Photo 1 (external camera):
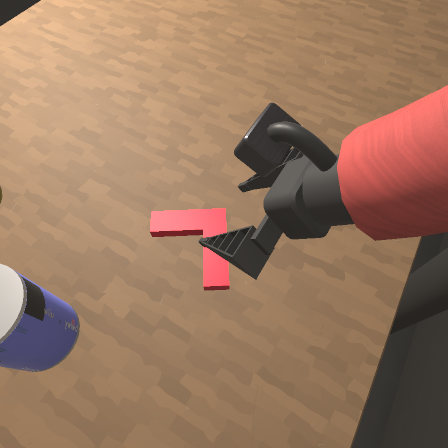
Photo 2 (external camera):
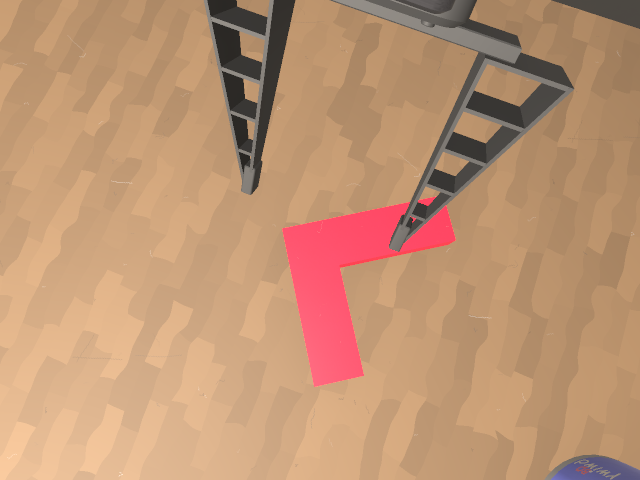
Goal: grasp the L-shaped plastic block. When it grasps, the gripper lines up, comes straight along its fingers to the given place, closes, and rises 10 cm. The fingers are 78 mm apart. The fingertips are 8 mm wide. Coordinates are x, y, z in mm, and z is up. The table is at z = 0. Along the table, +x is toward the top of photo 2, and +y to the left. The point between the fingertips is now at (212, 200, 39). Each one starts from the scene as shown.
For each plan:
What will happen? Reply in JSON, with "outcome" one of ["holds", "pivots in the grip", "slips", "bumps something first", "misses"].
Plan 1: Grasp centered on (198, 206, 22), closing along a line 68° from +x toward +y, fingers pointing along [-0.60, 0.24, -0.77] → {"outcome": "misses"}
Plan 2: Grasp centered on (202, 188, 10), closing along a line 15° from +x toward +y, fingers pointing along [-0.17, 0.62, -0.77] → {"outcome": "holds"}
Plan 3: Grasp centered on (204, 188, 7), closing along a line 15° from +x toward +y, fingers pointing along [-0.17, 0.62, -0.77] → {"outcome": "holds"}
